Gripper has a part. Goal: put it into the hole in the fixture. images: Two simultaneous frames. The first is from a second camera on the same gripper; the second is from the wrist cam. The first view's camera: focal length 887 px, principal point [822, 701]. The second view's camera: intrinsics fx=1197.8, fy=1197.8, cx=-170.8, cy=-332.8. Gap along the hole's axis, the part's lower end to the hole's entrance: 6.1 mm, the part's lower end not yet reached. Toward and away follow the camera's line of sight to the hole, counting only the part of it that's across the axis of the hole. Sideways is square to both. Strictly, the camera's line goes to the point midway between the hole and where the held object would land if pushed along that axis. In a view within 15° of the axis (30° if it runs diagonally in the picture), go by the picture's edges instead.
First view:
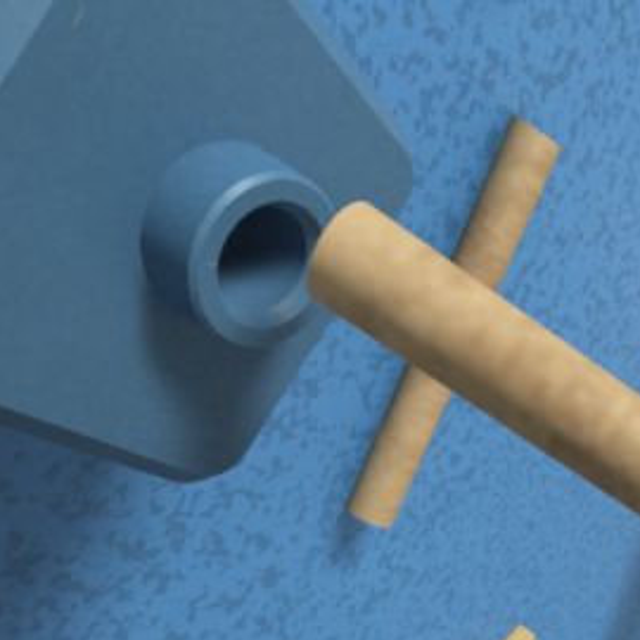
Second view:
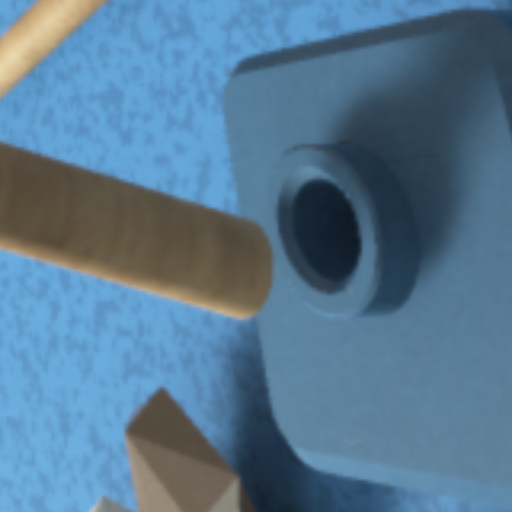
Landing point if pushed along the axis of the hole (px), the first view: [274, 208]
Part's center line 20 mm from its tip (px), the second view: [51, 209]
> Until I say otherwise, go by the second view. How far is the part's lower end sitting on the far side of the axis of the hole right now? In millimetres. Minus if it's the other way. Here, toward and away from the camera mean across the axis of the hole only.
3.6
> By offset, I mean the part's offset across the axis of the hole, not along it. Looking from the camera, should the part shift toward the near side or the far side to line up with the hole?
Near side
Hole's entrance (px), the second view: [317, 228]
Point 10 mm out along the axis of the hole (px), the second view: [227, 231]
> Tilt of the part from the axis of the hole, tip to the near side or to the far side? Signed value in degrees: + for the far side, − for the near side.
0
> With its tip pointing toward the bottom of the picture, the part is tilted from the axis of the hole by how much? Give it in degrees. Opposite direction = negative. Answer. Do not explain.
15
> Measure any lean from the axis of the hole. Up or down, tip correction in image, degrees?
Up 15°
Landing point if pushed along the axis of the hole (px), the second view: [297, 265]
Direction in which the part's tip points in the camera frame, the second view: [0.91, 0.36, 0.21]
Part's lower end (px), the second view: [243, 268]
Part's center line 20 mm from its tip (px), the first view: [573, 411]
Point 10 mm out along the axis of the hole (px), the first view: [378, 335]
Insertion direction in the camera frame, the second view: [0.93, 0.13, 0.34]
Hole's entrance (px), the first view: [274, 267]
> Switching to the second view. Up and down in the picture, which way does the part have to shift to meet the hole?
Up
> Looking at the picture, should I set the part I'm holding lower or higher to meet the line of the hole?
higher
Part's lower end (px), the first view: [341, 252]
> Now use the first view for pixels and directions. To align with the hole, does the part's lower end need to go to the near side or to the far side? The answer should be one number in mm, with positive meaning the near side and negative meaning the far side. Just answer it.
-2.7
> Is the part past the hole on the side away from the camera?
No
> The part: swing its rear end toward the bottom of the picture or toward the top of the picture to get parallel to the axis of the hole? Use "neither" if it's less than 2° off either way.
neither
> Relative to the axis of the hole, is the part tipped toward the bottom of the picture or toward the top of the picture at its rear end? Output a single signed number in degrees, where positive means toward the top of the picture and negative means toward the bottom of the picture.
-1
